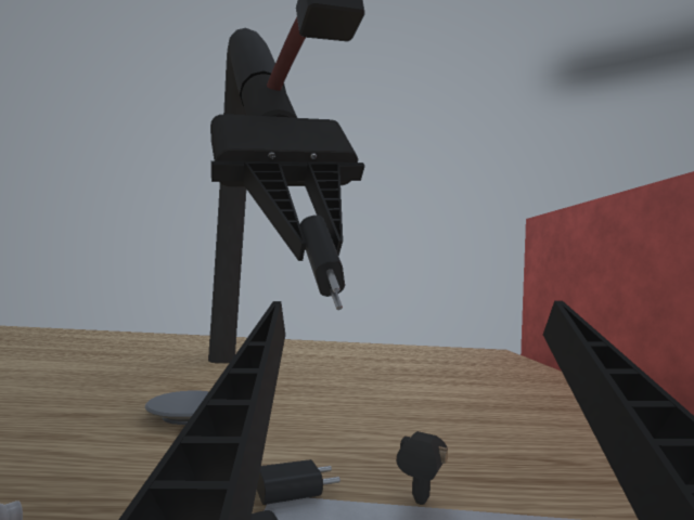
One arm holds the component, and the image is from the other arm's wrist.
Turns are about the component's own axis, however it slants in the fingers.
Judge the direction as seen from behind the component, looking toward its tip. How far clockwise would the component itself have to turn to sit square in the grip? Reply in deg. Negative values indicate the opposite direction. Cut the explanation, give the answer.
-17
